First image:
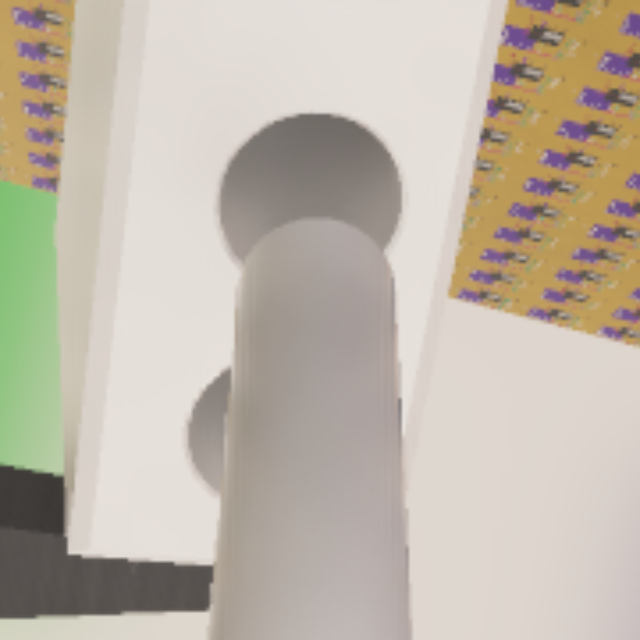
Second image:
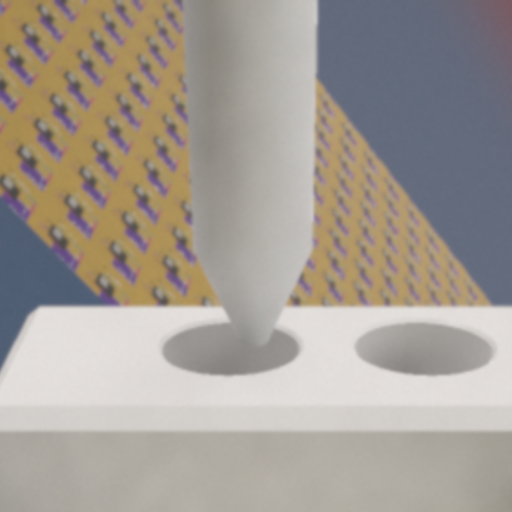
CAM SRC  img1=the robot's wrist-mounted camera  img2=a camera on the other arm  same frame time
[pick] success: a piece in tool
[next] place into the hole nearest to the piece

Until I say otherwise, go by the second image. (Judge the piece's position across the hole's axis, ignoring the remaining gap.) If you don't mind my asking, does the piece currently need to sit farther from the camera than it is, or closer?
closer
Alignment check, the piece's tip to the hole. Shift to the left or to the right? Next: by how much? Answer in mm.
left, 2.8 mm
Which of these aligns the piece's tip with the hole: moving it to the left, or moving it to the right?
left
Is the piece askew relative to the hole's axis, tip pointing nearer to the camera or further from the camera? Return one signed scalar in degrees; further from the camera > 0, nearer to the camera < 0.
6.5
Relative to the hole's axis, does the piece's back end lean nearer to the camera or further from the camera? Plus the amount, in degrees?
nearer, 6.5°
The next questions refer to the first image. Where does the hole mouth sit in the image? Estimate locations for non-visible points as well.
[311, 205]
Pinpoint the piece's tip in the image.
[317, 237]
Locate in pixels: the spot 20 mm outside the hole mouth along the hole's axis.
[336, 301]
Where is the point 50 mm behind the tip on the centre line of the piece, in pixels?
[312, 508]
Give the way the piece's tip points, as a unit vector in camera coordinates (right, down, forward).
[0.03, -0.61, 0.79]
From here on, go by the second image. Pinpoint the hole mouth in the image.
[230, 345]
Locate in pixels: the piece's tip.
[254, 339]
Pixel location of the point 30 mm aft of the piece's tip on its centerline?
[250, 94]
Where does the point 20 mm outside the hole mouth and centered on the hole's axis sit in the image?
[227, 181]
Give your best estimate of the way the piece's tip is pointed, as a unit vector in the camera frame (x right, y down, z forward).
[0.00, 0.83, 0.56]
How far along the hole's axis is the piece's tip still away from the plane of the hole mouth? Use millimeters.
0.3 mm
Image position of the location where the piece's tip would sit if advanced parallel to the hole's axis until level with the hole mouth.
[254, 342]
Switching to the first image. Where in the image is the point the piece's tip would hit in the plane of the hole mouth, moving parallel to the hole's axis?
[316, 236]
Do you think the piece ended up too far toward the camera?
No
